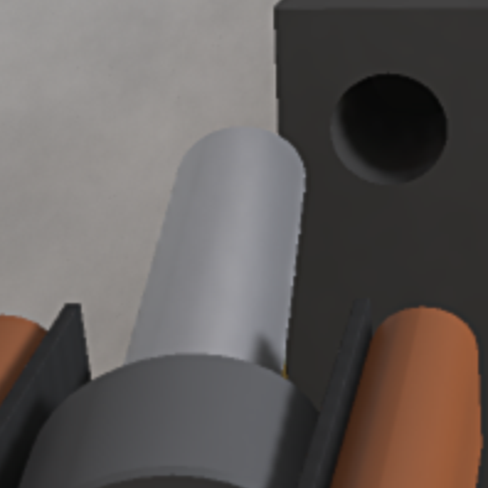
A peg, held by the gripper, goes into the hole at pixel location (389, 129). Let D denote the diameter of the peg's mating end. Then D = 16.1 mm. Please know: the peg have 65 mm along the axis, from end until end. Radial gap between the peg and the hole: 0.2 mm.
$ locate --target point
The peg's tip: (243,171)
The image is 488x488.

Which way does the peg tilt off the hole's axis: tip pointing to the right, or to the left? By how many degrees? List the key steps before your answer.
Tip at (243,171)
50 mm back along its center line: (185,464)
If it were straight, that would be at (88,375)
The difference has a component of 84.2 px to the right
At about 10.61 px/mm, that's 84.2 / 10.61 = 7.9 mm
Its back end leans asin(7.9 / 50) = 9° that way, so its tip points to the left
Answer: 9° left

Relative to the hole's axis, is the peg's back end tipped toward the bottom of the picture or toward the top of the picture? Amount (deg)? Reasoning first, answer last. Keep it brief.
Tip at (243,171)
50 mm back along its center line: (185,464)
If it were straight, that would be at (88,375)
The difference has a component of 101.1 px toward the bottom of the picture
At about 9.75 px/mm, that's 101.1 / 9.75 = 10.4 mm
Its back end leans asin(10.4 / 50) = 12° that way, so its tip points toward the top of the picture
Answer: 12° down

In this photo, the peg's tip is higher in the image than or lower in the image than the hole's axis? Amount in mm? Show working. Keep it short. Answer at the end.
Tip at (243,171), hole at (389,129)
Gap along the axis ≈ 11.9 mm
Pushed straight in, it lands at (267,138)
Its miss has a component of 7.3 px toward the bottom of the picture
Scale that way ≈ 6.77 px/mm
Offset = 7.3 / 6.77 = 1.1 mm
Answer: 1.1 mm lower

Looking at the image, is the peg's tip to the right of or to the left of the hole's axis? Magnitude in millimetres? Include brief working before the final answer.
Tip at (243,171), hole at (389,129)
Gap along the axis ≈ 11.9 mm
Pushed straight in, it lands at (267,138)
Its miss has a component of 122.0 px to the left
Scale that way ≈ 7.11 px/mm
Offset = 122.0 / 7.11 = 17.2 mm
Answer: 17.2 mm left
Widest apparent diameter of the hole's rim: 117 px
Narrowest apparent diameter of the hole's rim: 111 px
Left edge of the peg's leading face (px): (195,176)
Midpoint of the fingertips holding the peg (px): (229,390)
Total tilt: 15°
